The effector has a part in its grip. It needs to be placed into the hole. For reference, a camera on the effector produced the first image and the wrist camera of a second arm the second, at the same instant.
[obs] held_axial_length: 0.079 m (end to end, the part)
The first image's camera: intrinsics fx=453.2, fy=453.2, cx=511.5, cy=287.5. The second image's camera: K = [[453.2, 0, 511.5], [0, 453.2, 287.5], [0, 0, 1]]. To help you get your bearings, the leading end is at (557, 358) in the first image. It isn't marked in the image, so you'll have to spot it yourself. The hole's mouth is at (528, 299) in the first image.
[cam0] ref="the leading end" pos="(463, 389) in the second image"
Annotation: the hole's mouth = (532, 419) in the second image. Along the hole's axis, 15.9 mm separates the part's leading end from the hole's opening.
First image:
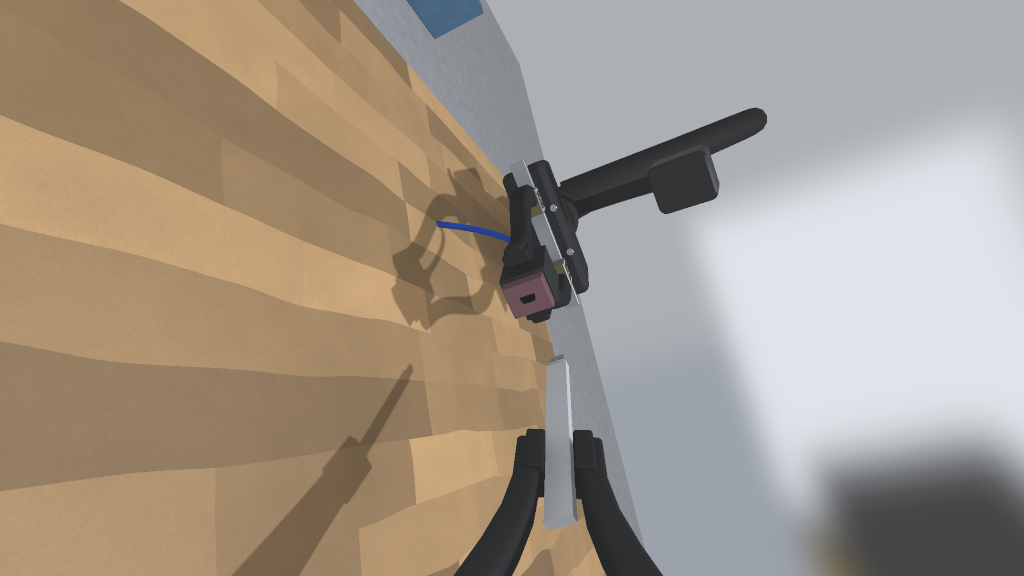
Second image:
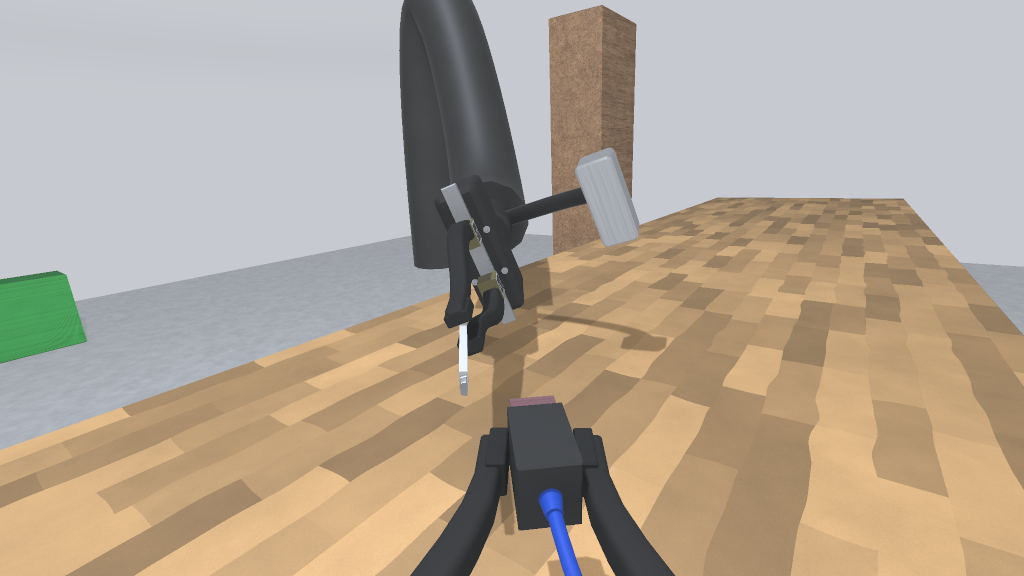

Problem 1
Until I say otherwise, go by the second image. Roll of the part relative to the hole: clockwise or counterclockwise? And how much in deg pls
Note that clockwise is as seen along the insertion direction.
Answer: 2 degrees counterclockwise
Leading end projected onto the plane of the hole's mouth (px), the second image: (463, 413)
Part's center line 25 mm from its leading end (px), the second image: (463, 357)
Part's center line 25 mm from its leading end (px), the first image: (558, 395)
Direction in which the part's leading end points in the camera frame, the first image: [0.08, -0.43, 0.90]
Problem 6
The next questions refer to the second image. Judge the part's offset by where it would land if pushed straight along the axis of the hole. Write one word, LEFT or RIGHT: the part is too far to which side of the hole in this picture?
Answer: LEFT
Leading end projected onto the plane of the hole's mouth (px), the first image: (557, 338)
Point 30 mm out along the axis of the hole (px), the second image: (521, 376)
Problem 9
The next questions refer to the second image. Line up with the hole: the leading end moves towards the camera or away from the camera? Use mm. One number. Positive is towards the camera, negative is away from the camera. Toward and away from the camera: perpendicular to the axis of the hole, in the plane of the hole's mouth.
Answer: -6.1
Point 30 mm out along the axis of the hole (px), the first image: (523, 334)
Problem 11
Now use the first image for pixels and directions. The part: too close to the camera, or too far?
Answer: Too far
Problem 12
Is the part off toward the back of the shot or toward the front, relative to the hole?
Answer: Toward the back
